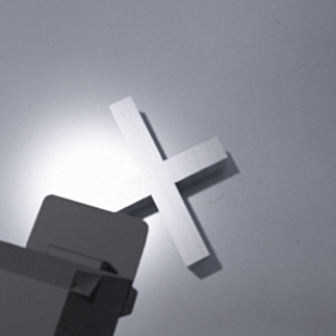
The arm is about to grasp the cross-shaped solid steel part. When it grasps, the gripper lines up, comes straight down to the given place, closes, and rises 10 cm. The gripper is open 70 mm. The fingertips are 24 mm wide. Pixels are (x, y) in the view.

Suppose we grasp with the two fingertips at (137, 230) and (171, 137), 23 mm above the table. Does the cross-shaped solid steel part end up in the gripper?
Yes.
